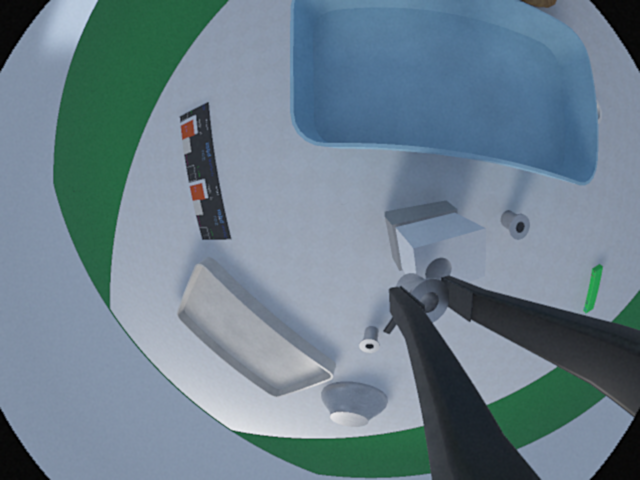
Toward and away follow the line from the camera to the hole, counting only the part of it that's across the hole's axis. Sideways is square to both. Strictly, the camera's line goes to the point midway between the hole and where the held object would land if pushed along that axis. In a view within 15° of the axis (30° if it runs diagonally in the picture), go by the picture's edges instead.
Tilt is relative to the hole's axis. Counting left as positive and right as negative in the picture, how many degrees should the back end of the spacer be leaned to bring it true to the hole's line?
13°

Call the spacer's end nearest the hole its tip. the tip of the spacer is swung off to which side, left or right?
left

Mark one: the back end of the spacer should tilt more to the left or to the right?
left

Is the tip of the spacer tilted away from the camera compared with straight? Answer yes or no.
yes

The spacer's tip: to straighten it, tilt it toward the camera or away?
Toward, by 8°.

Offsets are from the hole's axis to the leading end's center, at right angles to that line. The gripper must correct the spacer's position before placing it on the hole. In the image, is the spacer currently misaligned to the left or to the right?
To the left

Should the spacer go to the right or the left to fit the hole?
It should go to the right.
